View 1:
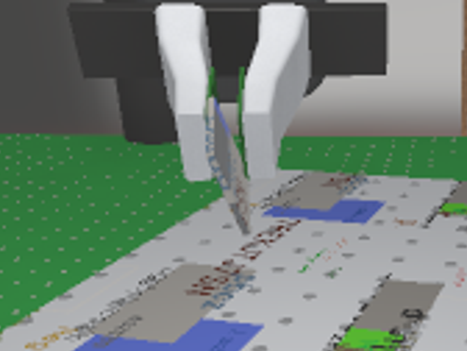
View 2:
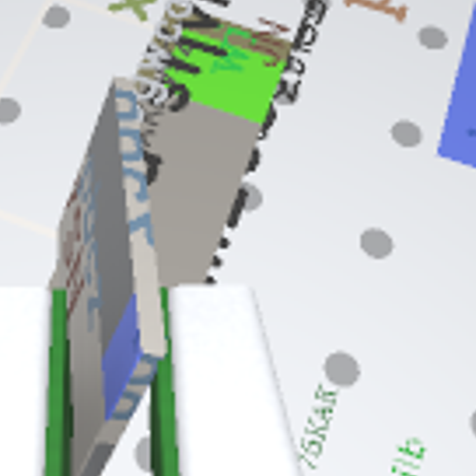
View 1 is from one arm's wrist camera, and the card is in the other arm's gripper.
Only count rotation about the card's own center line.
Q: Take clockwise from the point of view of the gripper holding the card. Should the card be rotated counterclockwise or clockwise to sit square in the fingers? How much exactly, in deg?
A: 16° counterclockwise
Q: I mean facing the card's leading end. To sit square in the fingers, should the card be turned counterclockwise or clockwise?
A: Clockwise
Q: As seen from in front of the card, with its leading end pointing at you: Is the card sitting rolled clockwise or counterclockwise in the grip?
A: Counterclockwise
